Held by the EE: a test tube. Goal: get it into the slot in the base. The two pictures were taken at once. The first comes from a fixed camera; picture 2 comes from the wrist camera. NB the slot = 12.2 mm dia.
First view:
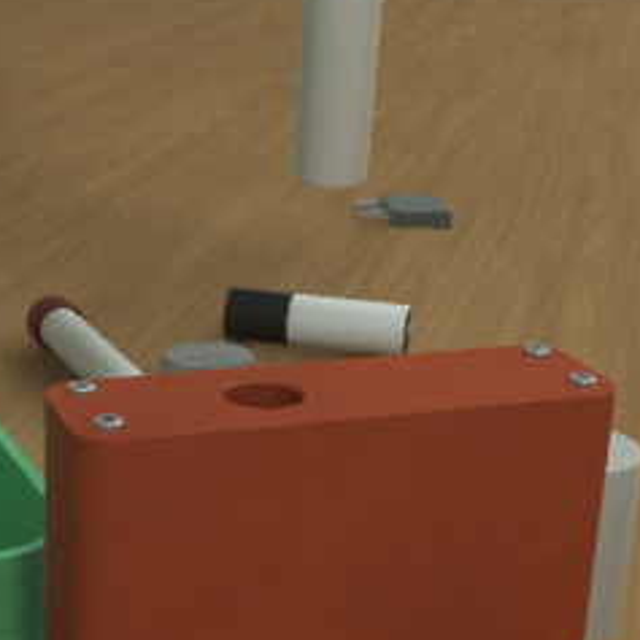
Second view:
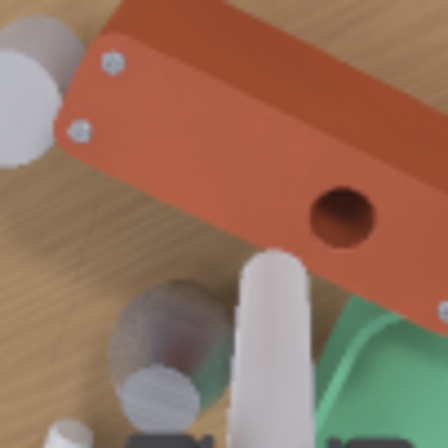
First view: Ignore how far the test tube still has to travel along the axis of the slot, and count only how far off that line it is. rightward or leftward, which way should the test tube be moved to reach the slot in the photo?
leftward
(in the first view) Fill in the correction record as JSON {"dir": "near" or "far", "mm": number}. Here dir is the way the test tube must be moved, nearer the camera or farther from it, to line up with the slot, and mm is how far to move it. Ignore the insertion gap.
{"dir": "near", "mm": 7.6}
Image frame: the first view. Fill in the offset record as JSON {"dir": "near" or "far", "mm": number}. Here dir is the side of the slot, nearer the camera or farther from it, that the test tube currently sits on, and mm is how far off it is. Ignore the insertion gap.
{"dir": "far", "mm": 7.6}
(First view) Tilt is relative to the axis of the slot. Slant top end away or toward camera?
away
